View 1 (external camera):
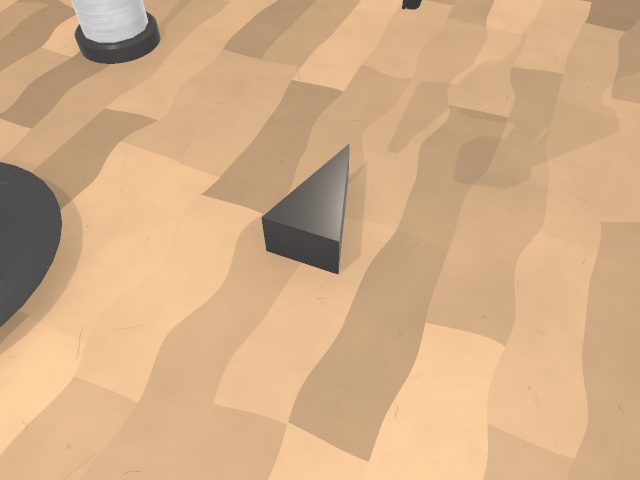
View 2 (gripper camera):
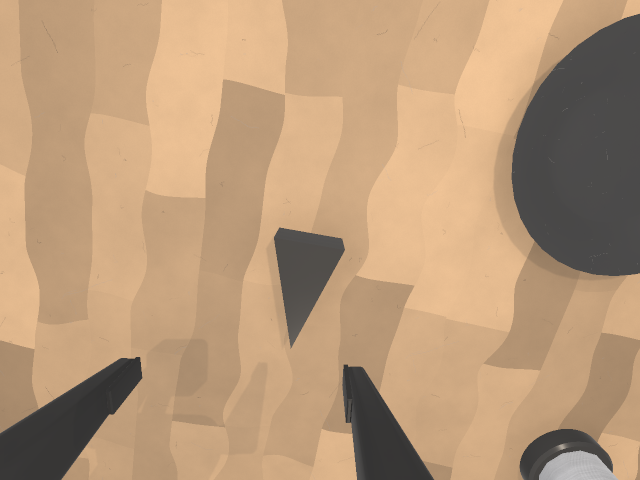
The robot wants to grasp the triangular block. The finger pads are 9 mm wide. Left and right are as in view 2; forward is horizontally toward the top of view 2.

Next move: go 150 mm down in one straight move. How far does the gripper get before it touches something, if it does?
All the way
